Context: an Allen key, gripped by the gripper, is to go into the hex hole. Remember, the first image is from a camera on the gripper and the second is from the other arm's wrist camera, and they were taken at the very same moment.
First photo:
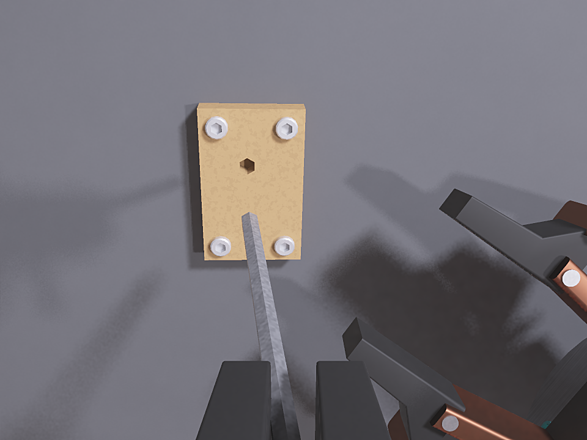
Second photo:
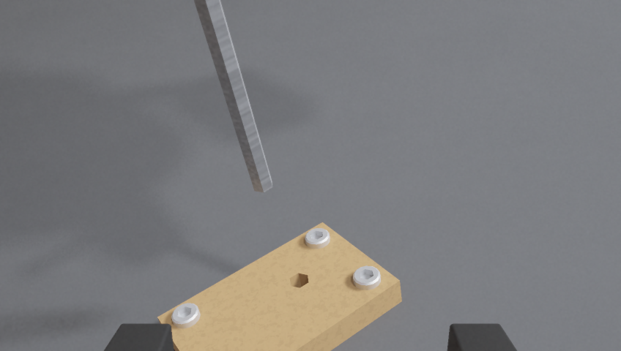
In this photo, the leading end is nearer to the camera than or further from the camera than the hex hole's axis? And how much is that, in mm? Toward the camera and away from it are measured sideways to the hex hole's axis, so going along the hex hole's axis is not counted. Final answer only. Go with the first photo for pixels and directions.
Further, 3.4 mm

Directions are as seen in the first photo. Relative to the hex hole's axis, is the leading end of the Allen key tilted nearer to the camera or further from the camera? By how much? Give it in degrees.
Nearer, 4.2 deg

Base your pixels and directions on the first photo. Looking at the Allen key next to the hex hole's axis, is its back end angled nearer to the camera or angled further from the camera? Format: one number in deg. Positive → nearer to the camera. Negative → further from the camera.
-4.2

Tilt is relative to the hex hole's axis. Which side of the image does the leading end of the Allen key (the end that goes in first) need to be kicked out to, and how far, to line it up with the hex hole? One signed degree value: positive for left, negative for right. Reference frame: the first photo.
-5.4°

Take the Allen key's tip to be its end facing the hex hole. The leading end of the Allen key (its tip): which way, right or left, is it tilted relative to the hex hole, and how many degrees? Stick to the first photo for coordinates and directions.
Left, 5.4°

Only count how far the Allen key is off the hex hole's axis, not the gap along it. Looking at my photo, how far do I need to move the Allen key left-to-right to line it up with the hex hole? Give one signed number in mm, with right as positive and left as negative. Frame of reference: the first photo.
-1.1 mm

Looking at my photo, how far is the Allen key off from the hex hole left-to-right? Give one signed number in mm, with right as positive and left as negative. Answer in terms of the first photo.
+1.1 mm
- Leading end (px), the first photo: [249, 219]
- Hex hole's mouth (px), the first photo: [247, 166]
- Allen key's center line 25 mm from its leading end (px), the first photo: [258, 274]
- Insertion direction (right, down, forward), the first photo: [-0.06, -0.42, 0.91]
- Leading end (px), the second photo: [263, 186]
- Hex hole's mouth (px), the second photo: [299, 280]
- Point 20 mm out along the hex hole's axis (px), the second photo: [284, 217]
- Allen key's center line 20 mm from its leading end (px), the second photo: [240, 109]
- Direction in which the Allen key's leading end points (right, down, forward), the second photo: [0.17, 0.75, 0.64]
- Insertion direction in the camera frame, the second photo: [0.16, 0.82, 0.55]
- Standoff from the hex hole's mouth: 31.0 mm
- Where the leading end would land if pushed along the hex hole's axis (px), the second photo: [289, 289]
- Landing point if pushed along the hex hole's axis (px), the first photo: [250, 177]
